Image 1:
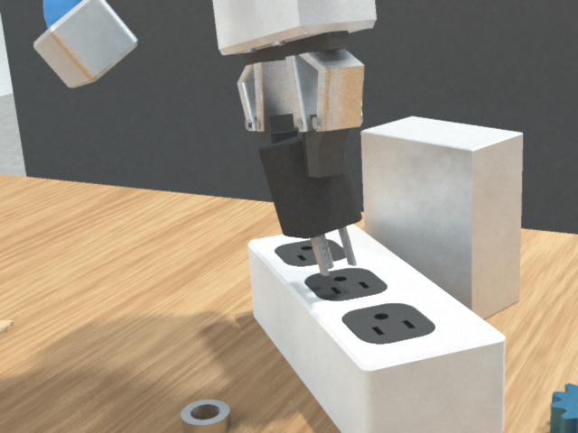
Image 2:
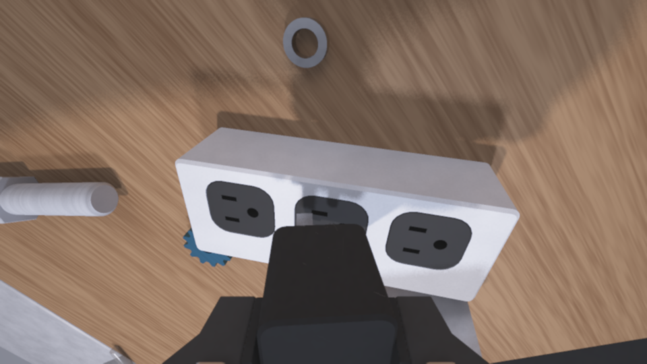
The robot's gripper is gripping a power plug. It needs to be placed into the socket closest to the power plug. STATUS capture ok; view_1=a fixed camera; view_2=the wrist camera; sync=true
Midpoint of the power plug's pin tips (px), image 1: [334, 269]
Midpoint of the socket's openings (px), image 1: [345, 283]
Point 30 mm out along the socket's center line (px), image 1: [342, 216]
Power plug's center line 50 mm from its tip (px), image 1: [300, 154]
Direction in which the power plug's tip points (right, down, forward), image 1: [0.28, 0.95, 0.12]
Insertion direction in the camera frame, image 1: [0.06, 0.95, 0.31]
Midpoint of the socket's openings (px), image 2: [329, 226]
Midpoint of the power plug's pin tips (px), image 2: [317, 227]
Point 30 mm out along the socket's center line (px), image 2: [315, 279]
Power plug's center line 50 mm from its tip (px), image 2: [326, 335]
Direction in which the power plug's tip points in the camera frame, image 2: [-0.07, -0.42, 0.91]
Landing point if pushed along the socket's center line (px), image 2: [321, 213]
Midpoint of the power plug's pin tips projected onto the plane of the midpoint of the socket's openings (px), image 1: [335, 289]
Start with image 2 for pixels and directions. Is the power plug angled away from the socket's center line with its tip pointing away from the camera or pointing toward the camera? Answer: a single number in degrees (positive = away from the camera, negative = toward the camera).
11
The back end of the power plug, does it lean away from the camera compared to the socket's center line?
No
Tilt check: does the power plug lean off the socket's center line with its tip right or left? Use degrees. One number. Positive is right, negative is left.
-13
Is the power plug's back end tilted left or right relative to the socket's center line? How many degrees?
Right, 13 degrees
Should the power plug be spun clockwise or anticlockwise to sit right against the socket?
clockwise
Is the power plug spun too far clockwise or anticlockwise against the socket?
anticlockwise
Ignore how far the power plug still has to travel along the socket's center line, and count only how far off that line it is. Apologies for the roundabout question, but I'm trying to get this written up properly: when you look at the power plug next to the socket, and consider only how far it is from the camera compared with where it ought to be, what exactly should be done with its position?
Move it farther from the camera
